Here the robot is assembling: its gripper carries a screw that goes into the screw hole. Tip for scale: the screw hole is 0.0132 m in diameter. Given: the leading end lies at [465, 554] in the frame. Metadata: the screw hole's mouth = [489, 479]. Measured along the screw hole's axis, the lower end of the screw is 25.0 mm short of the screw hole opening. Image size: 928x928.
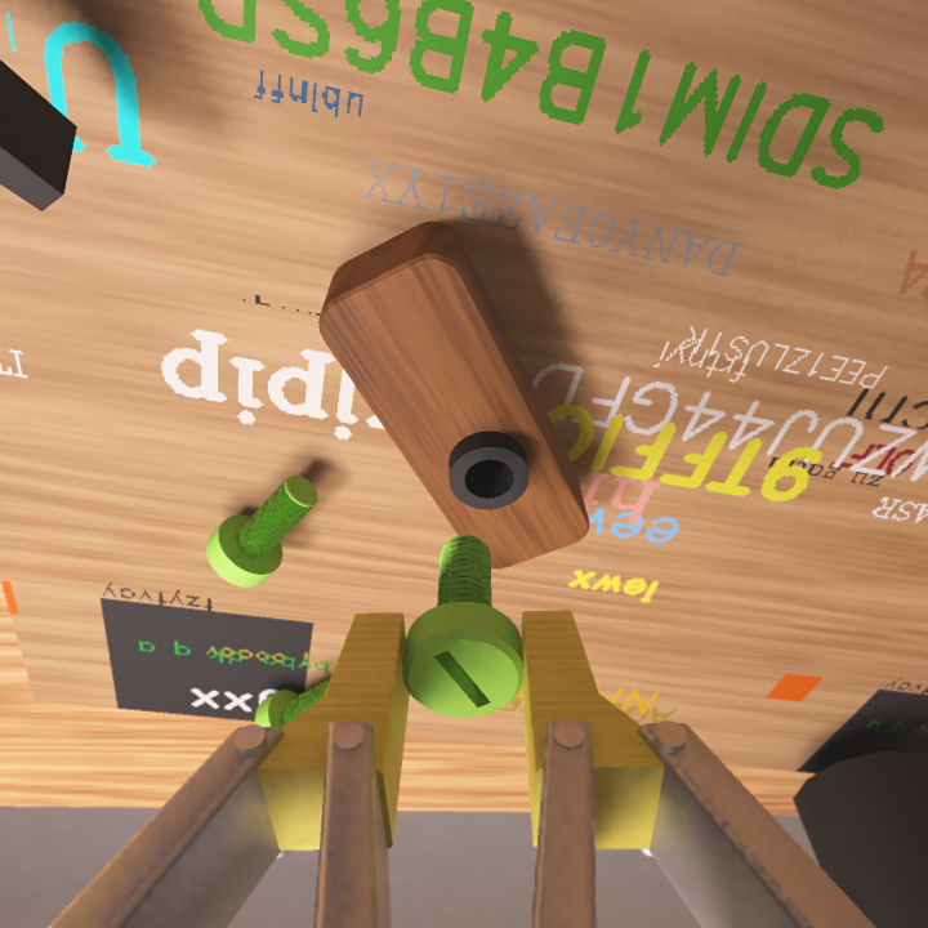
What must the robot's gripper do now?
Tilt the screw's tail end 8.1 degrees to the far side, pivoting on its leading end. Shift the screw 7.1 mm right and 1.8 mm to the near side. Then guide it straight in.

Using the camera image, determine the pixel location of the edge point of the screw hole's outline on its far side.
[490, 498]

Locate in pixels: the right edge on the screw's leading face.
[489, 553]

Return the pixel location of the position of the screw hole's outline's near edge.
[488, 459]

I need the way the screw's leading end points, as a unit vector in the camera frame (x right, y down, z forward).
[0.01, -0.49, 0.87]

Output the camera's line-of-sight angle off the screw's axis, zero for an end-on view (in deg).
37.2

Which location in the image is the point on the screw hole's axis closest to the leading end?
[495, 546]

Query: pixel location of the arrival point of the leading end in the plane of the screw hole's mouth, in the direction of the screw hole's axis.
[462, 486]
